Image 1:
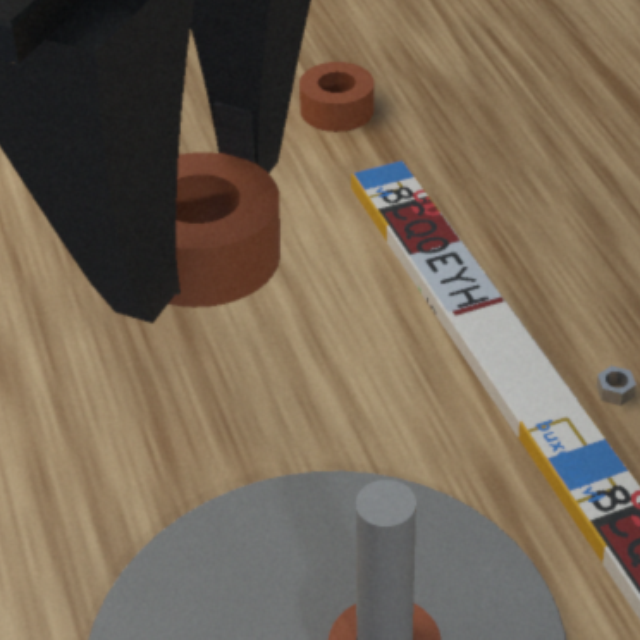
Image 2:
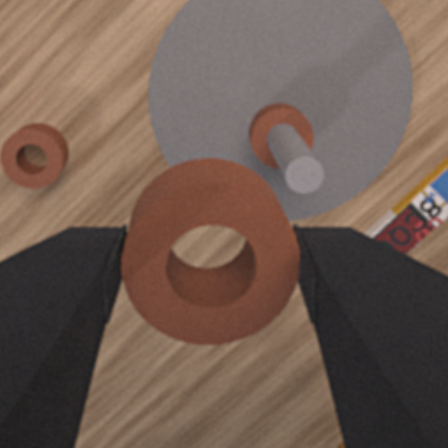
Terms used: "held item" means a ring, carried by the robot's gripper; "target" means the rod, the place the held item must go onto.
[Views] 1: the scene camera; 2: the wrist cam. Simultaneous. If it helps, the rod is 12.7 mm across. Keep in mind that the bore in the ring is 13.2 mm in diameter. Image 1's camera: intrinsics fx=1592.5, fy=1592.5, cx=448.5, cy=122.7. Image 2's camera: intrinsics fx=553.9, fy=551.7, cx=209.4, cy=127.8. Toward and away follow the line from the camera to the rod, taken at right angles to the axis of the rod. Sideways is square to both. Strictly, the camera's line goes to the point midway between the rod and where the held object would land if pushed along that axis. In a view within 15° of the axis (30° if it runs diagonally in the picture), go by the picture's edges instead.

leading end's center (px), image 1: [201, 257]
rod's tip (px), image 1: [385, 502]
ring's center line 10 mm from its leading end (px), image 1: [199, 208]
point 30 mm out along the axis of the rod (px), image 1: [386, 400]
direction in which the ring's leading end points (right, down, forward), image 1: [-0.05, 0.83, 0.56]
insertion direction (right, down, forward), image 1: [-0.03, 0.81, 0.58]
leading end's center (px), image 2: [207, 231]
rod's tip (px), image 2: [304, 175]
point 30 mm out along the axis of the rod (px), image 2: [325, 209]
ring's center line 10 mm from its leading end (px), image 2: [210, 260]
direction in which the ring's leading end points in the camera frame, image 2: [-0.06, -0.24, 0.97]
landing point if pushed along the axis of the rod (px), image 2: [201, 118]
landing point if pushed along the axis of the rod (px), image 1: [228, 596]

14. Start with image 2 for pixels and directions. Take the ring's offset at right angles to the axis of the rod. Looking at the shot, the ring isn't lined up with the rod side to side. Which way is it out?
Left

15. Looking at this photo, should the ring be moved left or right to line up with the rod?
It should be moved right.

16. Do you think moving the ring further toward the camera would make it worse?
Yes

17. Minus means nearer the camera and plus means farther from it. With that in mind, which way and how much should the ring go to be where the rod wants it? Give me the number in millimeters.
+30.1 mm

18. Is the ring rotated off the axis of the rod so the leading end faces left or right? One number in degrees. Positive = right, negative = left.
-1

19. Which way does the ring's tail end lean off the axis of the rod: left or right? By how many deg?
right, 1°

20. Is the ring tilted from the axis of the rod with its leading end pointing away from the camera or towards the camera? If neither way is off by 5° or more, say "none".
none
